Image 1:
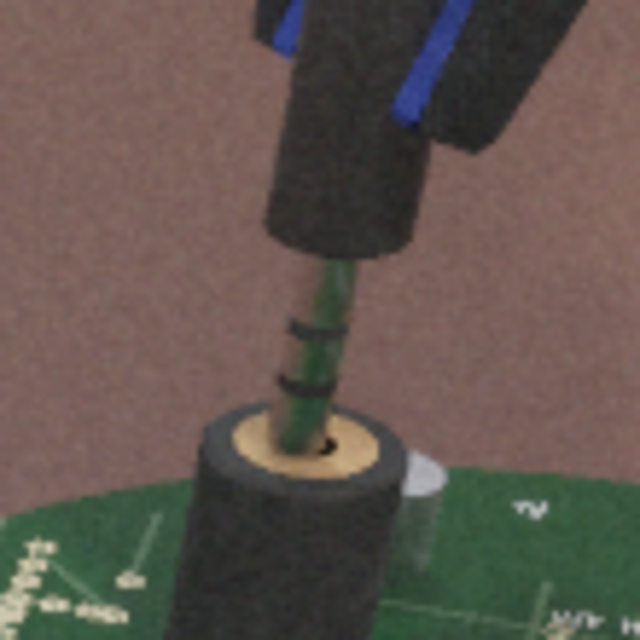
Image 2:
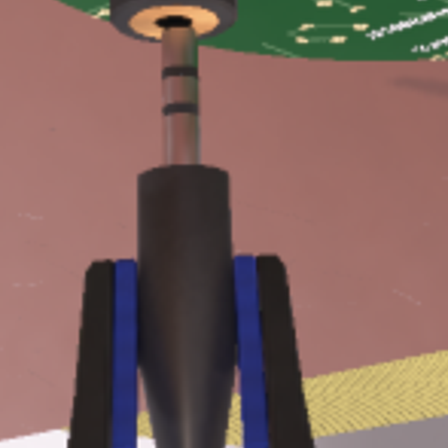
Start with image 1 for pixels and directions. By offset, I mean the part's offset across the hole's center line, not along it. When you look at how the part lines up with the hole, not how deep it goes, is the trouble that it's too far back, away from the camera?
No

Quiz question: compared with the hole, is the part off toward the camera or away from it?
Toward it

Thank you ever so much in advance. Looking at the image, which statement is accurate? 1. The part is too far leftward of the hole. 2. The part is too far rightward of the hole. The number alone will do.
1

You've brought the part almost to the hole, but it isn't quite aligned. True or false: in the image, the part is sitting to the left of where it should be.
True

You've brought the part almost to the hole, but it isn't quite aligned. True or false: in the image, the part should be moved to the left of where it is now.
False
